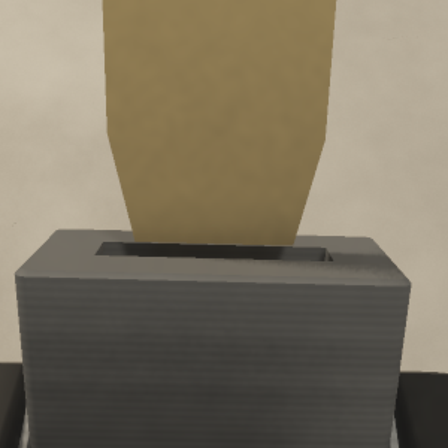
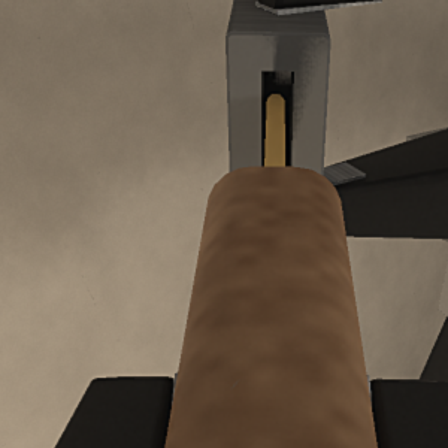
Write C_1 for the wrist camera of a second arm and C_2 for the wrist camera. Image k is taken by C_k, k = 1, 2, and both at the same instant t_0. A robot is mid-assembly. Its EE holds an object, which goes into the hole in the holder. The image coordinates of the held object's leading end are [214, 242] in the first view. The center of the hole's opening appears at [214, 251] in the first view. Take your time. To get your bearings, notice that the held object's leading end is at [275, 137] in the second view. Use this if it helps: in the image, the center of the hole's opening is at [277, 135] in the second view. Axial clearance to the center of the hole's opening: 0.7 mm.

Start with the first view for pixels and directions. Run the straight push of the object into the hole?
Yes. It's lined up and straight, so guide it straight in.
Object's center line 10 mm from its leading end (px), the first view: [217, 106]
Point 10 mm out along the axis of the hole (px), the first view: [217, 116]
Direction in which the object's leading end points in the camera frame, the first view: [-0.03, 0.92, 0.40]
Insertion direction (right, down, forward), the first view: [-0.03, 0.92, 0.40]
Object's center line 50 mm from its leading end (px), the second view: [273, 329]
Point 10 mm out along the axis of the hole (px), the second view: [276, 161]
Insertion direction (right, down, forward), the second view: [-0.01, -0.64, 0.76]
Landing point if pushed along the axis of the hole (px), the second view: [275, 135]
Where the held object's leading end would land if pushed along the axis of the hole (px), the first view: [214, 250]

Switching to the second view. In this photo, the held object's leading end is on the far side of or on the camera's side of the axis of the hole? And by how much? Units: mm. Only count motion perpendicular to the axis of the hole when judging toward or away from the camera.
Far side, 0.1 mm
